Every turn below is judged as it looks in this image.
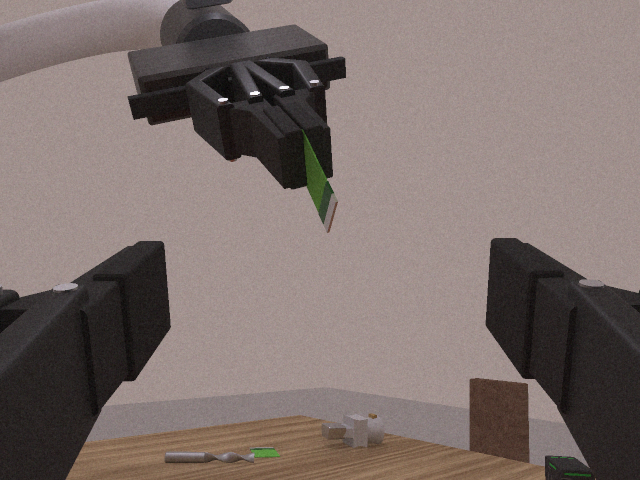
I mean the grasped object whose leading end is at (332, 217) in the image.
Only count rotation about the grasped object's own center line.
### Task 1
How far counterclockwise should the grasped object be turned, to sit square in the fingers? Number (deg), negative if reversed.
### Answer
1
